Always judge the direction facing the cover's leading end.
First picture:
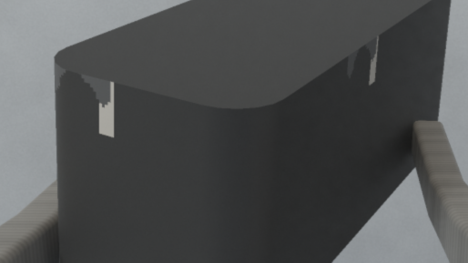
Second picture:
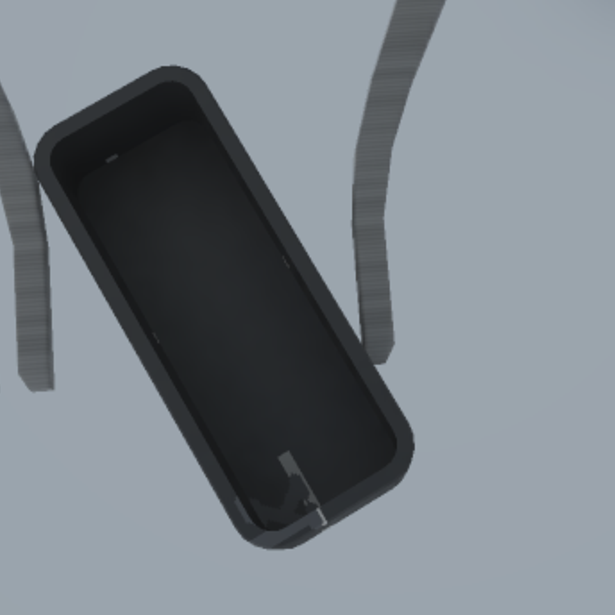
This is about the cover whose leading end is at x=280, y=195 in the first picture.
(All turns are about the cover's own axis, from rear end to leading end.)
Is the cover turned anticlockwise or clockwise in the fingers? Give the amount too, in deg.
anticlockwise, 26°
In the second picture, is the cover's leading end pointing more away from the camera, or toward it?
toward
